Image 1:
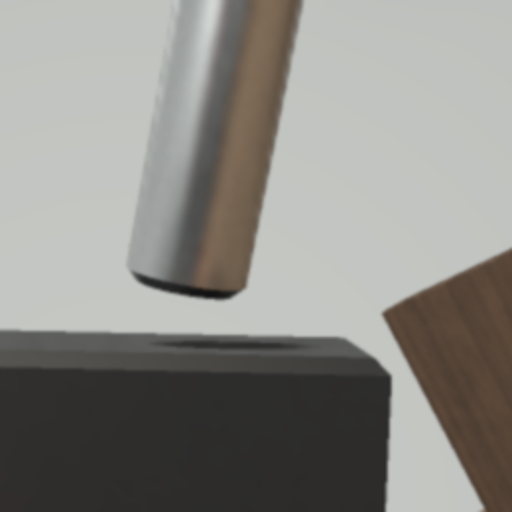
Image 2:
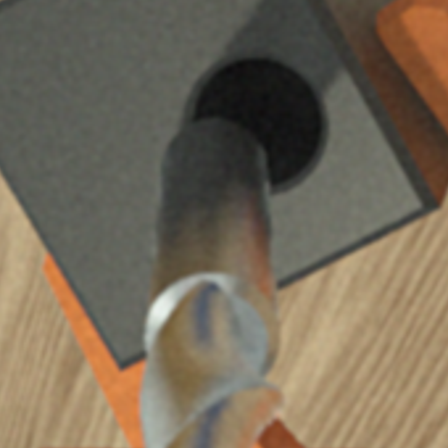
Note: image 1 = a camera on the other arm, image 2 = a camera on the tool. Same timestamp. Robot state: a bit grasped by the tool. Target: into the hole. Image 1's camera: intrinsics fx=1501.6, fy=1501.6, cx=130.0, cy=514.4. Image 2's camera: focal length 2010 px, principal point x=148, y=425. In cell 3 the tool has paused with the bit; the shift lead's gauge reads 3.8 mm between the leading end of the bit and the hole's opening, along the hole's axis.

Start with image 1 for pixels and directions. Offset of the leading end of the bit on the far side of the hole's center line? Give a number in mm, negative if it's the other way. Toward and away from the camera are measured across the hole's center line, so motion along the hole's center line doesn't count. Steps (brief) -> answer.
Image 1: leading end at x=183, y=288, hole at x=235, y=345
Image 2: leading end at x=213, y=167, hole at x=255, y=125
Let g be the gap along the axis, d the offset away from image 1's camera, and s the offset to the right in image 1
s ≈ -3.6 mm
In image 1 it looks 3.8 mm out along the axis: 1.0 g + 0.05 d = 3.8
In image 2 it looks -0.3 mm across the axis (right is positive): -0.95 d + 0.31 s = -0.3
Solving: g = 3.8 mm, d = -0.9 mm
So: -0.9

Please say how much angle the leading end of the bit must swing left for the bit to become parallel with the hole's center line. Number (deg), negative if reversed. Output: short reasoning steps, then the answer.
Leading end at x=183, y=288
10 mm back along its center line: x=212, y=138
If it were straight, that would be at x=187, y=136
The difference has a component of 24.9 px right
At about 15.11 px/mm, that's 24.9 / 15.11 = 1.6 mm
Its rear end leans asin(1.6 / 10) = 9° that way, so its leading end points left
So: -9

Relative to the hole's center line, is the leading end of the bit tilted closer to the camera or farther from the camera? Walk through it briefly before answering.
If it were straight, the bit would be seen about 89° from end-on
It's seen about 81° from end-on
Its rear end leans 89 - 81 = 8° closer to the camera, so its leading end points farther from the camera
So: farther

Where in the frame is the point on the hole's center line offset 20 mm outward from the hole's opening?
x=243, y=42

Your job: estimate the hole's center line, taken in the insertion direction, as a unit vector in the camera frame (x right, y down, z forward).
[-0.02, 0.99, 0.16]

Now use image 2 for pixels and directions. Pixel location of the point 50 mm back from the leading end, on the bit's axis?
x=212, y=413

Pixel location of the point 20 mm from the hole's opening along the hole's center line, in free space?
x=200, y=188

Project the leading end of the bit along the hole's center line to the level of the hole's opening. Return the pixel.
x=224, y=156

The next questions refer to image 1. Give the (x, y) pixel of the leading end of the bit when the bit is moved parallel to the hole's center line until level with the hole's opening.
x=182, y=344
